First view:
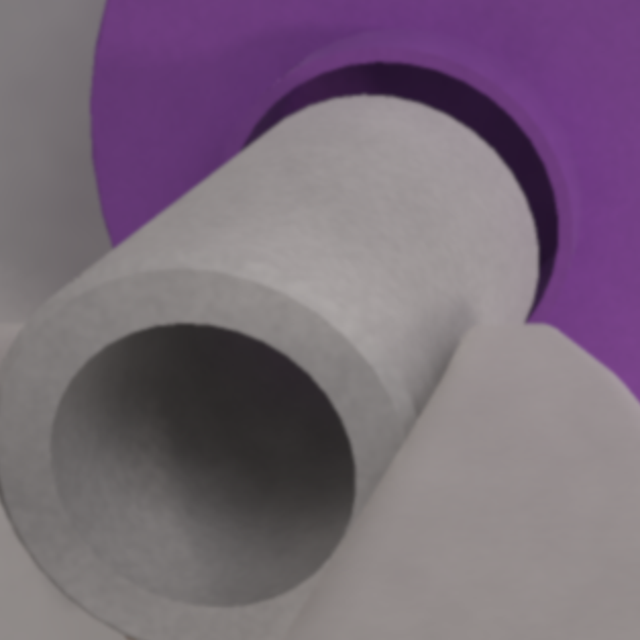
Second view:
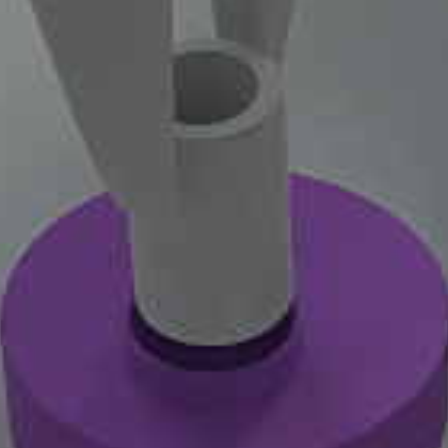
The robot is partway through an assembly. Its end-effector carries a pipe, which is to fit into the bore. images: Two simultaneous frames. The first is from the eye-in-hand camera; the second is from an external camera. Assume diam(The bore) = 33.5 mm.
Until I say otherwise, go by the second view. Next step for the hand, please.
It's lined up and straight, so slide it straight in.

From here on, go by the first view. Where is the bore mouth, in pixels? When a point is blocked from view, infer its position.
(393, 225)

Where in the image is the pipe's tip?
(379, 253)

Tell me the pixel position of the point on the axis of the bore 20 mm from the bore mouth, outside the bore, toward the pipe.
(351, 288)

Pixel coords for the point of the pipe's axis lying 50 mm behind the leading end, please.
(209, 460)

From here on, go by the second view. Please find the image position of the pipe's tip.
(214, 290)

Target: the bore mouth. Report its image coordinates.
(211, 315)

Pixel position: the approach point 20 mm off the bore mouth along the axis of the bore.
(209, 238)

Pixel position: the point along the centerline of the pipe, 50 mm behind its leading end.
(201, 93)

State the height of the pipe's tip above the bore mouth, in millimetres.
7 mm

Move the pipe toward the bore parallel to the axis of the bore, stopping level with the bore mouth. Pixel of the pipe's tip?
(215, 316)

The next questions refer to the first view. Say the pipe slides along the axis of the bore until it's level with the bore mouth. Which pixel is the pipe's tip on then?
(392, 232)

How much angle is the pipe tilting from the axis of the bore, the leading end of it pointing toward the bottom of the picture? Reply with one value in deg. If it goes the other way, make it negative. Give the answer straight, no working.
+0.4
